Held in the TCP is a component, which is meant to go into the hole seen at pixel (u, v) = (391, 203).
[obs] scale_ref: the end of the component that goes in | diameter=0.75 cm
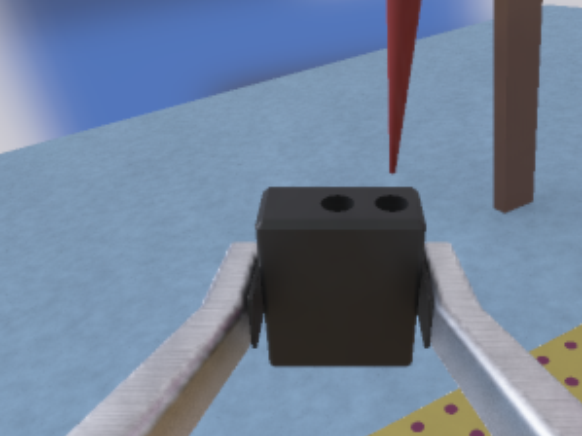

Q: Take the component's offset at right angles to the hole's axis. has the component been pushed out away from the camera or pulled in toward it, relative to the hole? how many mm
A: pushed out away from the camera, 6 mm

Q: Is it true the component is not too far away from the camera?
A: No
